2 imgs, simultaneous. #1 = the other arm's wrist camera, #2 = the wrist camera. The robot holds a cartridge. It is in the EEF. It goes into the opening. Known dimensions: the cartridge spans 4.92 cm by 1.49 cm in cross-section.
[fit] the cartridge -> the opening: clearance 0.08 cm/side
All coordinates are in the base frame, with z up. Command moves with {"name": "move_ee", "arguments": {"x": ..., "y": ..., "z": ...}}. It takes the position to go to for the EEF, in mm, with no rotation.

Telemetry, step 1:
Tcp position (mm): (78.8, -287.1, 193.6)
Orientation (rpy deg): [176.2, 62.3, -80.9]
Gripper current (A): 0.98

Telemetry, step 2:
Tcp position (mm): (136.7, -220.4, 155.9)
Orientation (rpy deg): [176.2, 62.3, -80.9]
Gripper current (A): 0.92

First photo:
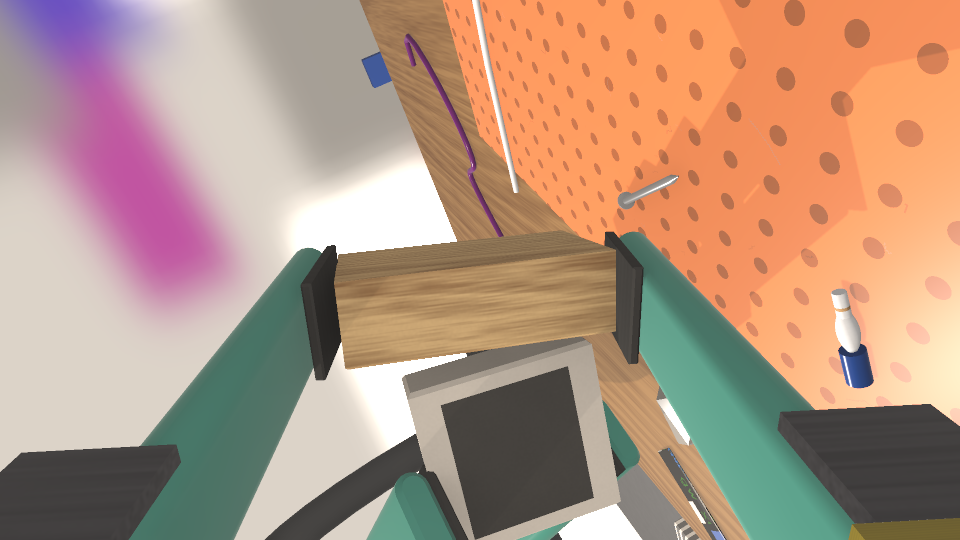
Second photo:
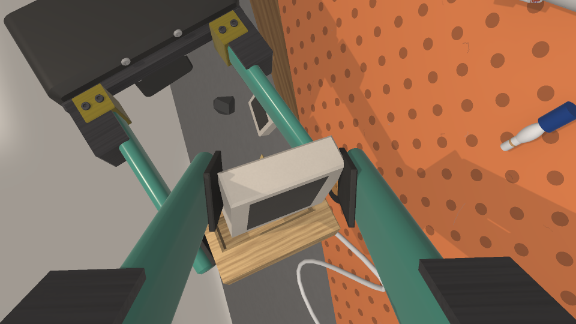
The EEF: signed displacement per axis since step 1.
(57.9, 66.7, -37.7)

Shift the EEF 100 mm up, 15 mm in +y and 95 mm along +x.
{"name": "move_ee", "arguments": {"x": 231.7, "y": -205.4, "z": 255.9}}
